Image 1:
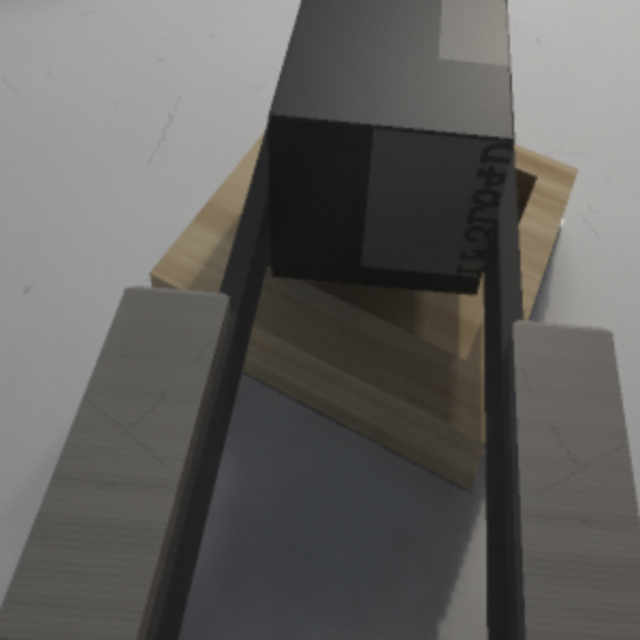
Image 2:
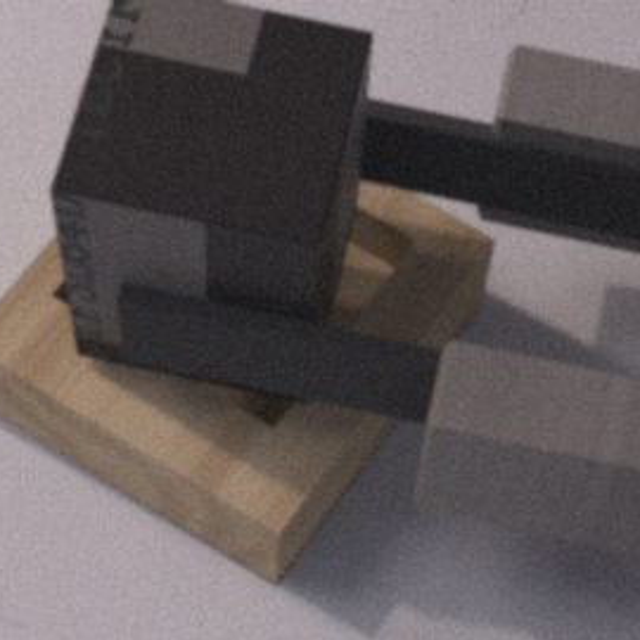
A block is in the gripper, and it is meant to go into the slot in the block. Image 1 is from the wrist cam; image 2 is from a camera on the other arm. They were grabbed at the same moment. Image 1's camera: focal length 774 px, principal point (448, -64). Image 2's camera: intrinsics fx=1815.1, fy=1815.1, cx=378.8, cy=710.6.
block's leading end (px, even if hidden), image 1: (384, 200)
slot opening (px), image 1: (406, 214)
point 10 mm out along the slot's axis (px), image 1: (410, 181)
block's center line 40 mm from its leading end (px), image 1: (401, 48)
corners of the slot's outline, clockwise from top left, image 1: (361, 104), (537, 176), (466, 360), (253, 258)
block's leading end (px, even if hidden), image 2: (220, 283)
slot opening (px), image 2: (236, 267)
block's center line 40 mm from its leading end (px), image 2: (215, 112)
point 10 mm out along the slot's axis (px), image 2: (236, 228)
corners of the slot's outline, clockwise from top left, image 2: (201, 115), (417, 240), (273, 429), (50, 295)
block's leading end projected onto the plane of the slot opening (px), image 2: (220, 288)
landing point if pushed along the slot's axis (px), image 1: (384, 205)
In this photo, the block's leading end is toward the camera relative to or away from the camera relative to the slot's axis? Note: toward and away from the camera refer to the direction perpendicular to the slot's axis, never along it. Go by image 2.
toward
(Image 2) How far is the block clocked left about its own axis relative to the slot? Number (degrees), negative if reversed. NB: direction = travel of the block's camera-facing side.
-21
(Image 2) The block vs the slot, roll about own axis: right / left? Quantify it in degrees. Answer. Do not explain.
right, 21°
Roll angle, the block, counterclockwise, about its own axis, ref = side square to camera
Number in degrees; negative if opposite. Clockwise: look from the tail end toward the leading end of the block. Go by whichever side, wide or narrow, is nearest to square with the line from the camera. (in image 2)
-14
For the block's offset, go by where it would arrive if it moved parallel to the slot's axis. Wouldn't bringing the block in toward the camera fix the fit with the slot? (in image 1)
Yes
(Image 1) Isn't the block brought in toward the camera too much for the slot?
No
